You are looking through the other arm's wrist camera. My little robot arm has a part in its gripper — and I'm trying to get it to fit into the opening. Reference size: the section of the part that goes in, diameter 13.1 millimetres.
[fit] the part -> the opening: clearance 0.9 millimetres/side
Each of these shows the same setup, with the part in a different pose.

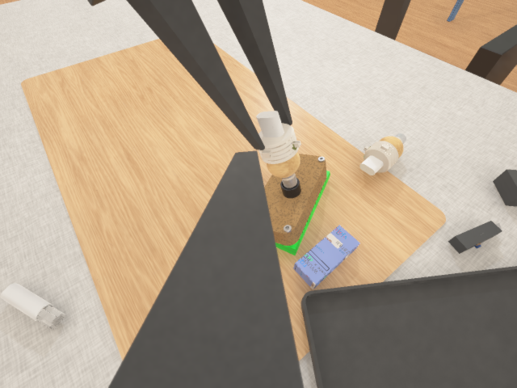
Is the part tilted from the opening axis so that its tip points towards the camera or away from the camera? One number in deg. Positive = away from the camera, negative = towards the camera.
-4
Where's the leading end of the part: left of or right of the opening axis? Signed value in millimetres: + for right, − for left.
0.6
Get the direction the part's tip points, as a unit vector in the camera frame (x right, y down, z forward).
[0.33, 0.69, 0.65]

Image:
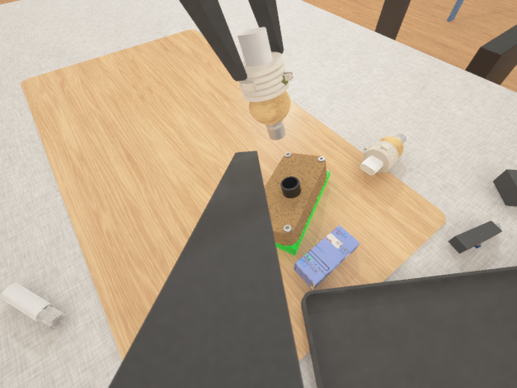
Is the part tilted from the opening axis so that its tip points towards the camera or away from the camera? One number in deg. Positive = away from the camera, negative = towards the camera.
-1
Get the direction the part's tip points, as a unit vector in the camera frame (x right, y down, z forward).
[0.26, 0.67, 0.69]
